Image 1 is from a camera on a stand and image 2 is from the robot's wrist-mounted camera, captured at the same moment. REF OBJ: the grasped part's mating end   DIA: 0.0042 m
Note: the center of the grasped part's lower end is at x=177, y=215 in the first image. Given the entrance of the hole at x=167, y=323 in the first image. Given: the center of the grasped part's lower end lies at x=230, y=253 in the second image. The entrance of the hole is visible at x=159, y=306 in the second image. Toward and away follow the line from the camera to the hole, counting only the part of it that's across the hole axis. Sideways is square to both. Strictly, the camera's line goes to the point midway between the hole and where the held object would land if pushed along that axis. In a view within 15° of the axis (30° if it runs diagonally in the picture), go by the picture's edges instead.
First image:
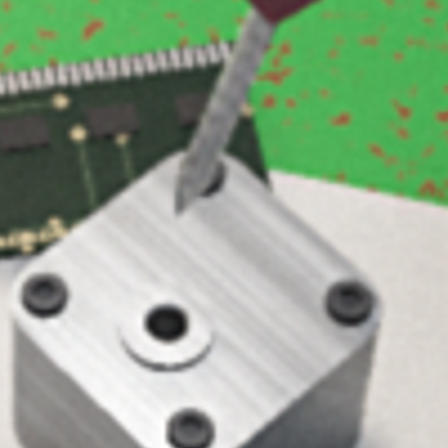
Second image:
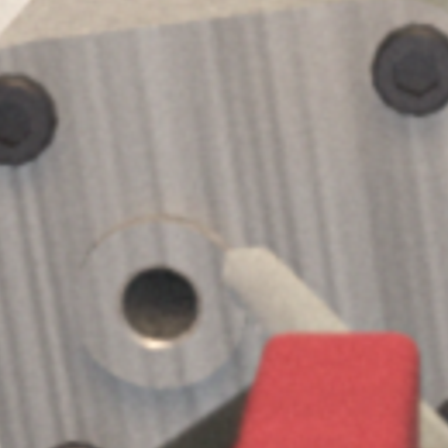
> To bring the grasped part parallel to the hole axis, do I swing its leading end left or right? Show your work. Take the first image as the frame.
Leading end at x=177, y=215
30 mm back along its center line: x=248, y=53
If it were straight, that would be at x=186, y=84
The difference has a component of 60.2 px right
At about 7.93 px/mm, that's 60.2 / 7.93 = 7.6 mm
Its rear end leans asin(7.6 / 30) = 15° that way, so its leading end points left
=> Right
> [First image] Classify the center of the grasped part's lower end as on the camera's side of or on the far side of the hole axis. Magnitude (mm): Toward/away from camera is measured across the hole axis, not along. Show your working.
The first image: leading end at x=177, y=215, hole at x=167, y=323
The second image: leading end at x=230, y=253, hole at x=159, y=306
Let g be the gap along the axis, d the offset away from the first image's camera, and s the offset to the right in the first image
s ≈ 0.3 mm
In the first image it looks 14.5 mm out along the axis: 0.52 g + 0.85 d = 14.5
In the second image it looks -5.2 mm out along the axis: 0.32 g - 0.91 d + 0.27 s = -5.2
Solving: g = 11.7 mm, d = 9.9 mm
=> 9.9 mm to the far side
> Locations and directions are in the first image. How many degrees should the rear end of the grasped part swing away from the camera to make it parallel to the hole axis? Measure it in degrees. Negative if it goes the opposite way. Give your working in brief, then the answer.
Leading end at x=177, y=215
30 mm back along its center line: x=248, y=53
If it were straight, that would be at x=186, y=84
The difference has a component of 43.2 px away from the camera
At about 6.39 px/mm, that's 43.2 / 6.39 = 6.8 mm
Its rear end leans asin(6.8 / 30) = 13° that way, so its leading end points towards the camera
=> -13
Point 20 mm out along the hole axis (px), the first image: x=172, y=243
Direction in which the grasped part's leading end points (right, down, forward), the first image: [-0.25, 0.69, 0.68]
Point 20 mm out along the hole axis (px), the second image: x=122, y=394
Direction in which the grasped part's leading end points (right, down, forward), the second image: [-0.34, -0.23, 0.91]
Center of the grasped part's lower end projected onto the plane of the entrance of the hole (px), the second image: x=246, y=209
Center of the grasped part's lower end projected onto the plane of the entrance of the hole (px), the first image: x=173, y=261
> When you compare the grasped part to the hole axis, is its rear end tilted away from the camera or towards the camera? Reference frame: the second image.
Towards
